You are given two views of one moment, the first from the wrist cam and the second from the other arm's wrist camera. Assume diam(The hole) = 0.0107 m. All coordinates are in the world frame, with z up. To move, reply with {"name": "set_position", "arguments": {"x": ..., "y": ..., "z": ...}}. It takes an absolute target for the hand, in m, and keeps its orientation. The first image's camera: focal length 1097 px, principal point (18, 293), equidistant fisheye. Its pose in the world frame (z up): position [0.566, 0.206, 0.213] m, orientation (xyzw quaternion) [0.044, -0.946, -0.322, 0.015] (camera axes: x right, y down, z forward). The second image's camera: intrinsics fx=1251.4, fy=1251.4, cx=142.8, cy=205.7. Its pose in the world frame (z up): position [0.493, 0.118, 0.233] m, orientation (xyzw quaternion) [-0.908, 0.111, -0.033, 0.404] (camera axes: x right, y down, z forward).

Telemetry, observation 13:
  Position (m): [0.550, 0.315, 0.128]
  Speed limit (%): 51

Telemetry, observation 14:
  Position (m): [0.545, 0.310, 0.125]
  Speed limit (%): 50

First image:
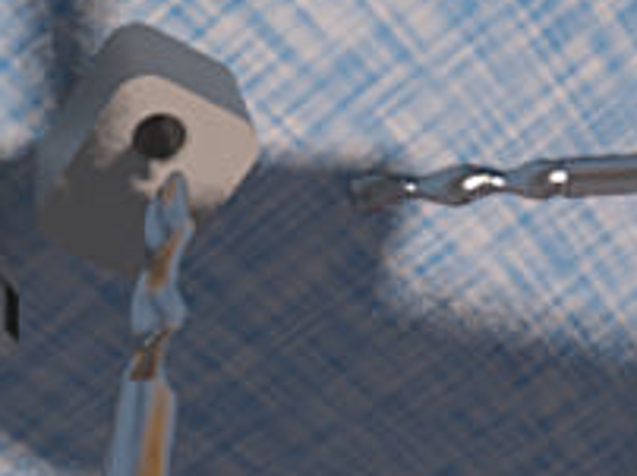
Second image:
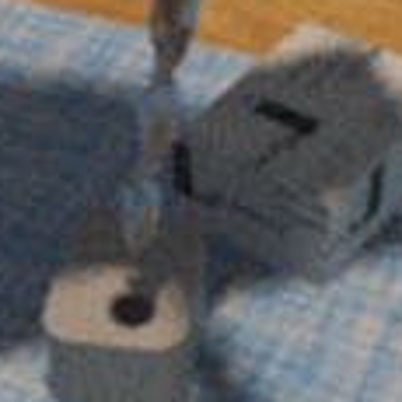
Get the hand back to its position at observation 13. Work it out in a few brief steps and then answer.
Now at [0.545, 0.310, 0.125]
Move by [0.005, 0.005, 0.003]
x: 0.545 + 0.005 = 0.550
y: 0.310 + 0.005 = 0.315
z: 0.125 + 0.003 = 0.128
Answer: {"name": "set_position", "arguments": {"x": 0.550, "y": 0.315, "z": 0.128}}
